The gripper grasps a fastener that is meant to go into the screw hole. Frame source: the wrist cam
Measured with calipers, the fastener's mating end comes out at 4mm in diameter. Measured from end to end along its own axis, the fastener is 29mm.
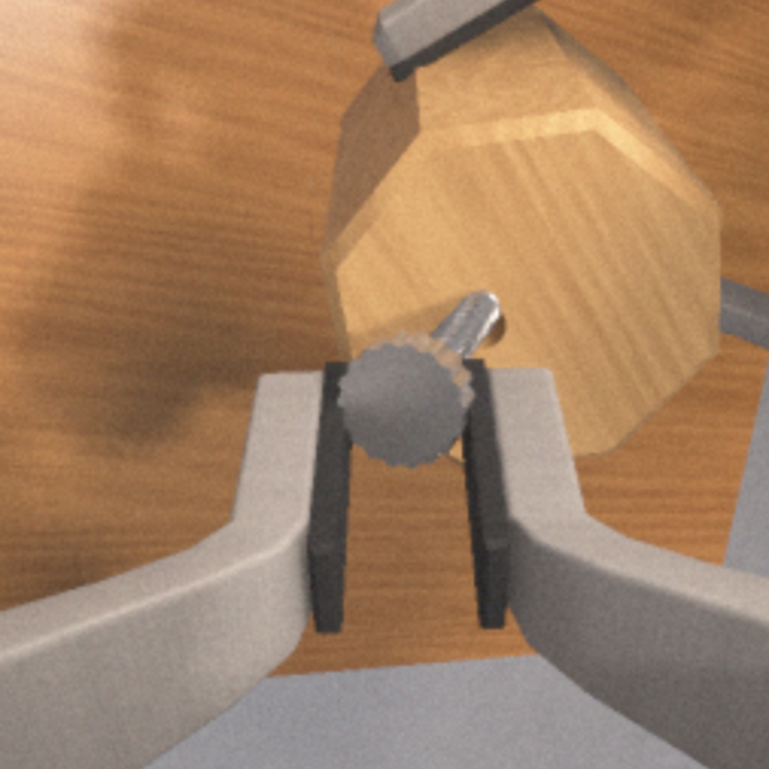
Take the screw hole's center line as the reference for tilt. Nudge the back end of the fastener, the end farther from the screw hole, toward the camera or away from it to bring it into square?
Away from it

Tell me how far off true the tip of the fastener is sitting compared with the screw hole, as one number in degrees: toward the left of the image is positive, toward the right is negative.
-14°

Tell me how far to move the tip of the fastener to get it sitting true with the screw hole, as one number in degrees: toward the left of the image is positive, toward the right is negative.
14°

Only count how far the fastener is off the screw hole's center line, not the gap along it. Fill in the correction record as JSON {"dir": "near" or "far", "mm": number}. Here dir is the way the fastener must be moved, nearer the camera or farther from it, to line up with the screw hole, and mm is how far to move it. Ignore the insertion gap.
{"dir": "far", "mm": 2.9}

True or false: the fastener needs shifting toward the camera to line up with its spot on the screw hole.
False

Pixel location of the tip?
[481, 309]

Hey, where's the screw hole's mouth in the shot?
[480, 327]

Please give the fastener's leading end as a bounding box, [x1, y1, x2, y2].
[462, 290, 500, 327]

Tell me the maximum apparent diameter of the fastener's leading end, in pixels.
39

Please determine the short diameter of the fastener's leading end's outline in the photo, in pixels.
37

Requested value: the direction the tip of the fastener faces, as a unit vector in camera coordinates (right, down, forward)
[0.25, -0.26, 0.93]

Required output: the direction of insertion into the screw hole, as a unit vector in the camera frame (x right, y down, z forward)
[-0.03, -0.49, 0.87]

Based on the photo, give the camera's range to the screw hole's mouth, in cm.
10.1 cm

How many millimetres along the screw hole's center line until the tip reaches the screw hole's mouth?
1.5 mm

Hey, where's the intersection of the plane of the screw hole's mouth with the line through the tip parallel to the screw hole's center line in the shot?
[480, 301]
